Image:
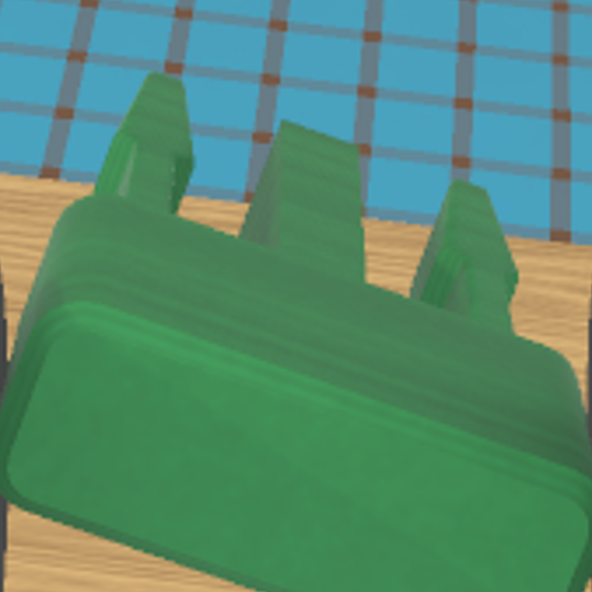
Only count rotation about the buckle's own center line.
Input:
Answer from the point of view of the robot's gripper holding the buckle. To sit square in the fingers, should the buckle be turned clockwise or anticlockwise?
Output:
Anticlockwise
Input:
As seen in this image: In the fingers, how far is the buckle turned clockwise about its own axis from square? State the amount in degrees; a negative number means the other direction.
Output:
+20.1
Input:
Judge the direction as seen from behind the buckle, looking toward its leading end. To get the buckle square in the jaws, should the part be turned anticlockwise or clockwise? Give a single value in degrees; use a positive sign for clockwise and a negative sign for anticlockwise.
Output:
-20.1
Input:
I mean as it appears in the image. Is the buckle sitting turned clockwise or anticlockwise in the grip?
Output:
Clockwise
